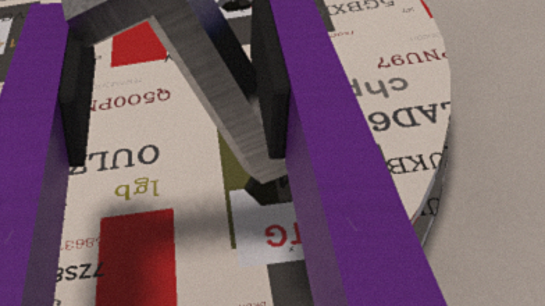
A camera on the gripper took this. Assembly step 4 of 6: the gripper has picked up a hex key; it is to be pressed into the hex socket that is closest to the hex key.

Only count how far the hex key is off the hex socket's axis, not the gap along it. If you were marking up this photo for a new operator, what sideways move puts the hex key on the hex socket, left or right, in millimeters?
Left, 1 mm
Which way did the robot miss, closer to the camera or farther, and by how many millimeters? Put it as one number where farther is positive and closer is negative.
-8 mm
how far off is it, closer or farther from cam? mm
closer, 8 mm
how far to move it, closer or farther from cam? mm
farther, 8 mm
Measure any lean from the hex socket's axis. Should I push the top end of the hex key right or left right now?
Right
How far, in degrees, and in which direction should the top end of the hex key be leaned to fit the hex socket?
19° to the right
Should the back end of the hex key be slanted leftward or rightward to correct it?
It should be slanted rightward.
